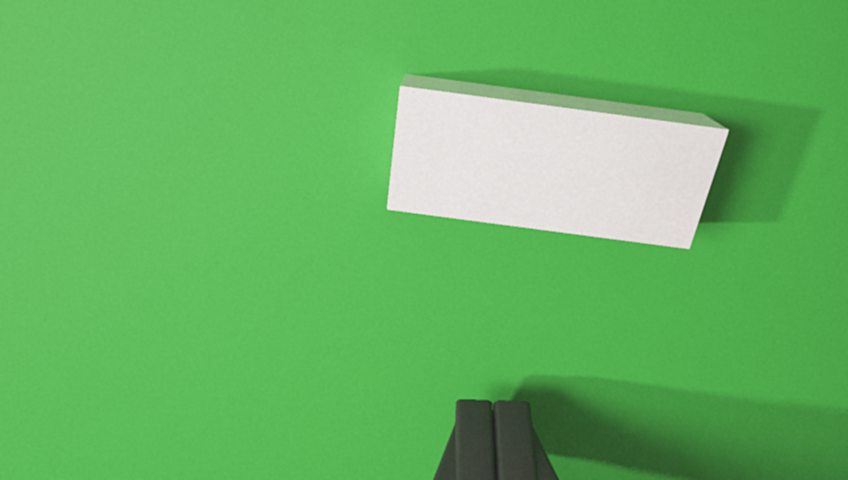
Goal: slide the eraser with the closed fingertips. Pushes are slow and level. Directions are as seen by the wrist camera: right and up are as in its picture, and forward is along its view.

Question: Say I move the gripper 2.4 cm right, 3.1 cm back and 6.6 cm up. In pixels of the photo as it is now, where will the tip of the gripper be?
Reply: [665, 67]

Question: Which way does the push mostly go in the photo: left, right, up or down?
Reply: up

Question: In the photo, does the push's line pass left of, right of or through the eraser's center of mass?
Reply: Right of it

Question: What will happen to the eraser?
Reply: It slides, and turns counterclockwise by about 55° (seen from above).
